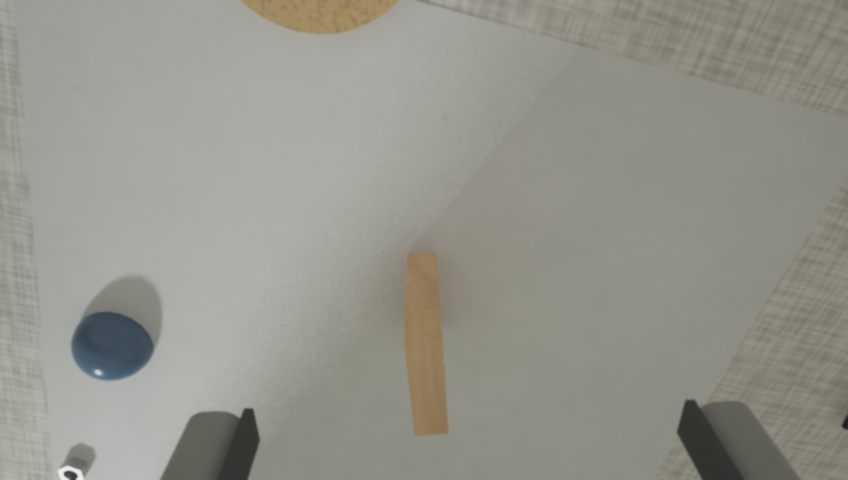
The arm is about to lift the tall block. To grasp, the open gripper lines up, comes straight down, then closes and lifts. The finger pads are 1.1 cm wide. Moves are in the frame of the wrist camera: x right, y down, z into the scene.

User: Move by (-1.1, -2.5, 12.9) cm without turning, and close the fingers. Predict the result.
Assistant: It's held firmly, and lifts cleanly.

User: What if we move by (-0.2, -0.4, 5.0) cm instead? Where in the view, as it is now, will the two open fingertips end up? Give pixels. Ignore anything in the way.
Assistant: (296, 358) and (601, 352)

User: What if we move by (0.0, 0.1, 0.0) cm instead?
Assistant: (257, 428) and (679, 419)
